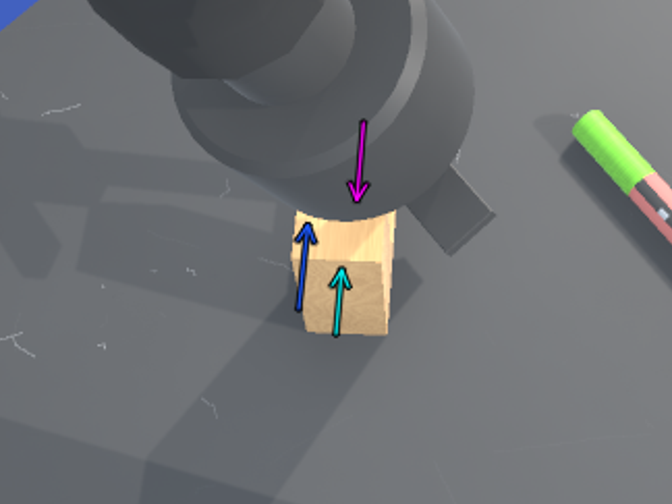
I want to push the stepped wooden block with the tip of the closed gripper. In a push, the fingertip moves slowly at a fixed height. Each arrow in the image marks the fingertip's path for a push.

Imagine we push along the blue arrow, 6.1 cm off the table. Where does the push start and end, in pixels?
From (298, 309) to (307, 224)

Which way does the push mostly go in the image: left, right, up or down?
up

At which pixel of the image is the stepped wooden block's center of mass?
(347, 249)

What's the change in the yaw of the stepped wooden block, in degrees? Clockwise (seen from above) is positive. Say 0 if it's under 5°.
28
